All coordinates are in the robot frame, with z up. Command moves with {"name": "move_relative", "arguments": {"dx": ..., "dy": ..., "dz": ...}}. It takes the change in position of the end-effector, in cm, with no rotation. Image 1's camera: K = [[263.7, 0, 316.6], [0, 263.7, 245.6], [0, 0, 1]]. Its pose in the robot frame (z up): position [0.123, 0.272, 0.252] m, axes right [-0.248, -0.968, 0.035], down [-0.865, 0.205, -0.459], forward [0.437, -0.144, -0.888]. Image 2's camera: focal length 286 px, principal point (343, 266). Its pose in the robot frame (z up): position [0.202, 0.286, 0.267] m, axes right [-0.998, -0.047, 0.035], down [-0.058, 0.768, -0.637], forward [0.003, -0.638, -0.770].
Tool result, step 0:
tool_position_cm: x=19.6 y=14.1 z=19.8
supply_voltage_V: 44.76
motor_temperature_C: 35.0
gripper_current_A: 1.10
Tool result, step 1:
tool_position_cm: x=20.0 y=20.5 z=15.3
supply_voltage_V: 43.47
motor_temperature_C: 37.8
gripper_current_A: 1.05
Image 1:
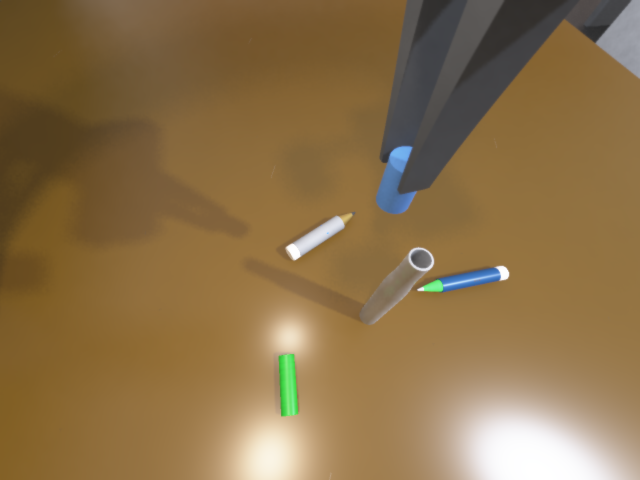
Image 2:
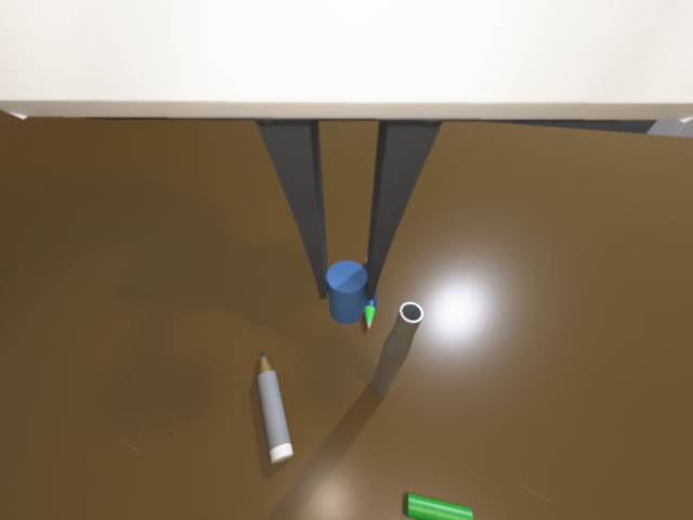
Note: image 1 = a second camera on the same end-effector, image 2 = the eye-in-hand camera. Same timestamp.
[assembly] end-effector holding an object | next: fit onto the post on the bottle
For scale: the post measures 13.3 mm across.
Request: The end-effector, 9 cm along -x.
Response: {"name": "move_relative", "arguments": {"dx": -9.0, "dy": 0.0, "dz": 0.0}}
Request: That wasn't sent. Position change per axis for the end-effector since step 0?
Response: x=0.4 y=6.4 z=-4.5
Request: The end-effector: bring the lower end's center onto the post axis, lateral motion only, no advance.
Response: {"name": "move_relative", "arguments": {"dx": -3.6, "dy": -0.2, "dz": 0.0}}
